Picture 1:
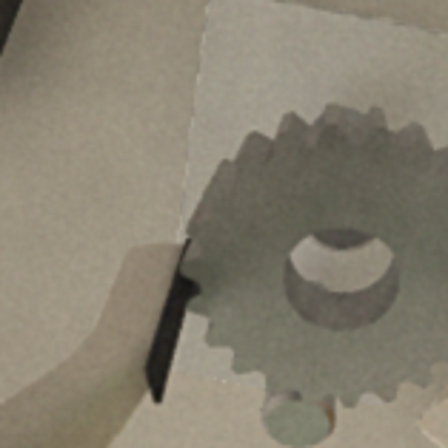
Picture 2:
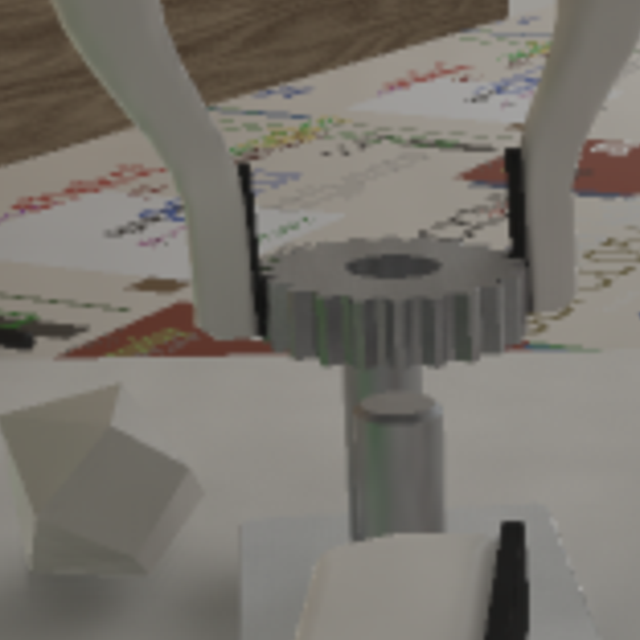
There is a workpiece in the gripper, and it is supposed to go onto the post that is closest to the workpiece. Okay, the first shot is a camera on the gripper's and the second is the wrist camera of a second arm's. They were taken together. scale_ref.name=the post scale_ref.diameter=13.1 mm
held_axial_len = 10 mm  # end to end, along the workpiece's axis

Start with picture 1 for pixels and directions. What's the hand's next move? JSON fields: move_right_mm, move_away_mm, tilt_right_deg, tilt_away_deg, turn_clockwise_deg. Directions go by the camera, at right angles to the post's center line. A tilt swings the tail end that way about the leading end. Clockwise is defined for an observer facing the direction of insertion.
{"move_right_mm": 0.1, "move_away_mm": 0.0, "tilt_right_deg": 0, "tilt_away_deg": 0, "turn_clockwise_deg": 0}
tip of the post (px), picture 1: [342, 215]
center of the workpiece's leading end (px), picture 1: [341, 246]
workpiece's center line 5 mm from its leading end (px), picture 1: [341, 264]
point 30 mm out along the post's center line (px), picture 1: [342, 326]
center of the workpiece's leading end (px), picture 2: [396, 331]
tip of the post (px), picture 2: [398, 403]
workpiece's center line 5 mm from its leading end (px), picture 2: [394, 297]
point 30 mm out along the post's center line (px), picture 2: [390, 197]
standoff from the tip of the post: 11 mm
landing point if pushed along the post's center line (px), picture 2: [398, 403]
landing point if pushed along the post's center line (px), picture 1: [341, 215]
